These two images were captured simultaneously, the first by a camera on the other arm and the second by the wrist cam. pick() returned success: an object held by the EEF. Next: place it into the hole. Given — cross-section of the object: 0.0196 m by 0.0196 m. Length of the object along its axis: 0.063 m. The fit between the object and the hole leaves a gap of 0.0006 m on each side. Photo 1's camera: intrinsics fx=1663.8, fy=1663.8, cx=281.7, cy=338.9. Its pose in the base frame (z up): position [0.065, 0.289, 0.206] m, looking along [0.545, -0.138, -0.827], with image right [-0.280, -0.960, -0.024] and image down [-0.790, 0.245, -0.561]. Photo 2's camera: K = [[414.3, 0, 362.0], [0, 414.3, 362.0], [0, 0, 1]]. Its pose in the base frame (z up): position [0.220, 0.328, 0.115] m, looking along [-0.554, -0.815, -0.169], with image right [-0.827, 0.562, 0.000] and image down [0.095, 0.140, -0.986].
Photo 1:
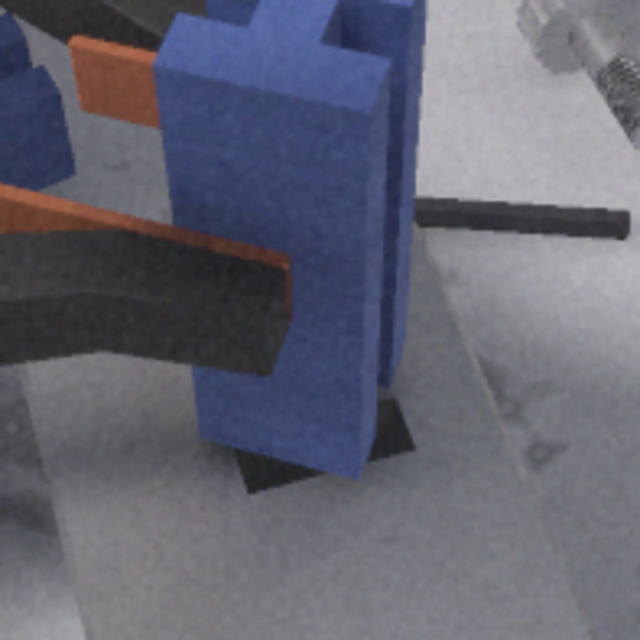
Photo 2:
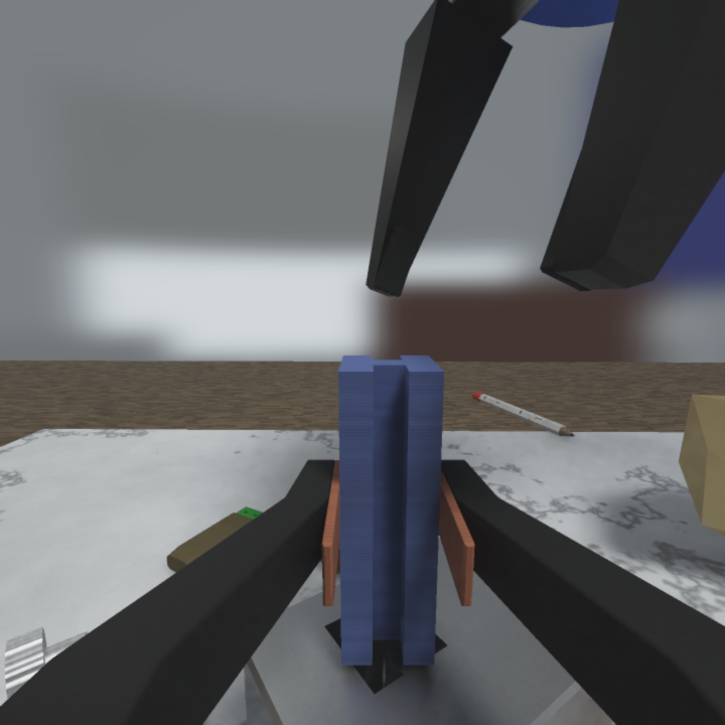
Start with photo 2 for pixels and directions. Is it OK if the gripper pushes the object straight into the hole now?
No. Turn the object 34.2° counterclockwise, as seen from its back end. Then slide it straight in.
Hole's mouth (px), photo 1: x=307, y=400
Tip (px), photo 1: x=304, y=391
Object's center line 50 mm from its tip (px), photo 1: x=297, y=108
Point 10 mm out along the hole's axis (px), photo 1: x=306, y=355
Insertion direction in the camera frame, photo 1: [0.02, 0.56, 0.83]
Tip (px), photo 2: x=385, y=628
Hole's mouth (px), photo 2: x=384, y=635
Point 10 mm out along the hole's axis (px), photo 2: x=384, y=597
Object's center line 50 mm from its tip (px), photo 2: x=387, y=422
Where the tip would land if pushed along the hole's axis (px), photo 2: x=385, y=636
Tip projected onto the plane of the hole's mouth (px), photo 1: x=304, y=401

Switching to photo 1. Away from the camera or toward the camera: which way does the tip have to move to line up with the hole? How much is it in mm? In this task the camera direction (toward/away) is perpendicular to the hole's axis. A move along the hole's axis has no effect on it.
0 mm

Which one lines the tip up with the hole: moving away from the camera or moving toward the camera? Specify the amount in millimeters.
0 mm
